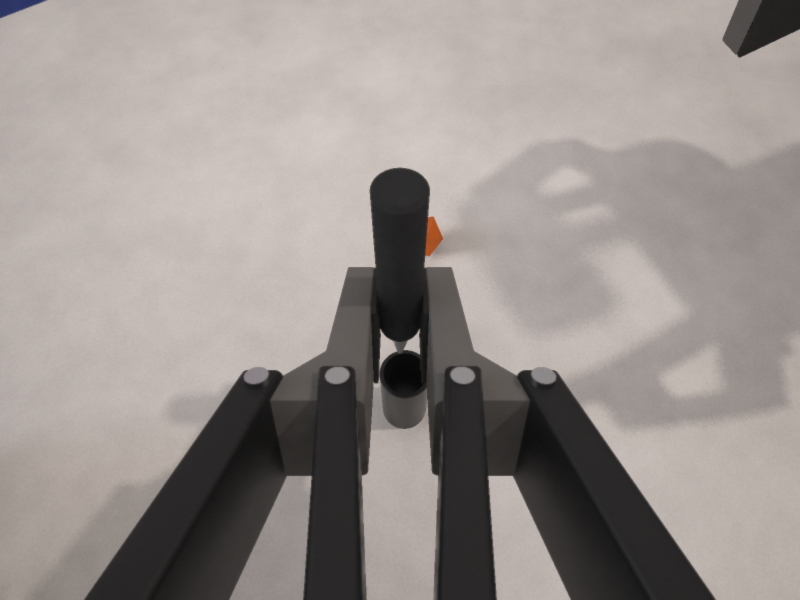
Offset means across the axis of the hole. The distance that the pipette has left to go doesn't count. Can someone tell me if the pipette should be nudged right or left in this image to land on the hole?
It should be nudged right.
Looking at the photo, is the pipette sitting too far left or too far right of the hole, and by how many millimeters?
Too far left, 2 mm
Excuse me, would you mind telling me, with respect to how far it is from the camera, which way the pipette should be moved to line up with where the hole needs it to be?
Nearer the camera
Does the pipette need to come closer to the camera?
Yes.
